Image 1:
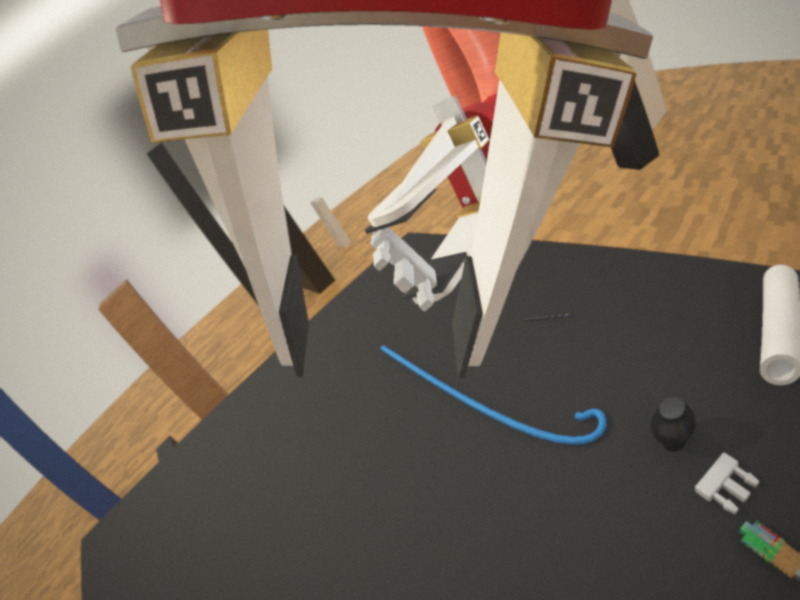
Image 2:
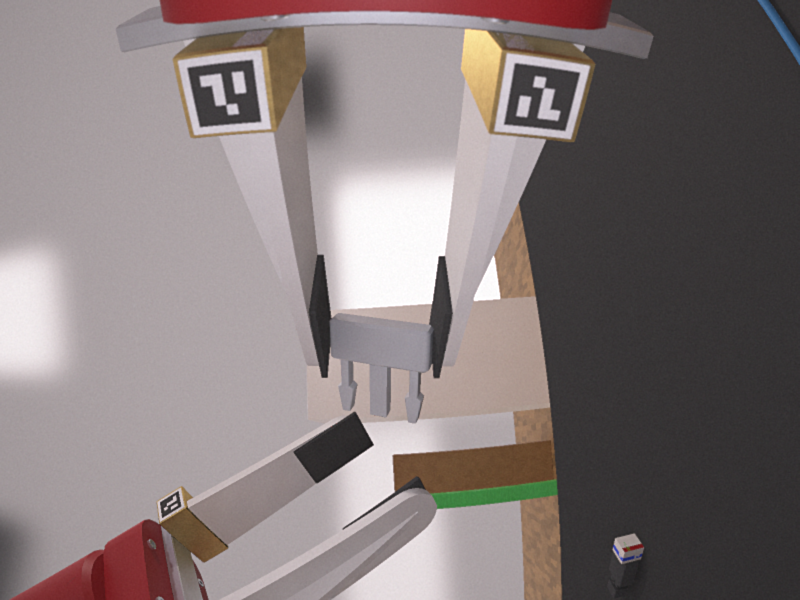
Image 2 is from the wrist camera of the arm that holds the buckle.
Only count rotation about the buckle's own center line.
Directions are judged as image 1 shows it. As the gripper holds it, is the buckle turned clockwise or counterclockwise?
Counterclockwise

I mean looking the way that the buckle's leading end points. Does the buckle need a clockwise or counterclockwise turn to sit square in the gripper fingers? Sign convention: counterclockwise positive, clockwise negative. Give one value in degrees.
+18

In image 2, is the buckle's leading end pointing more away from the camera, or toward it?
Away
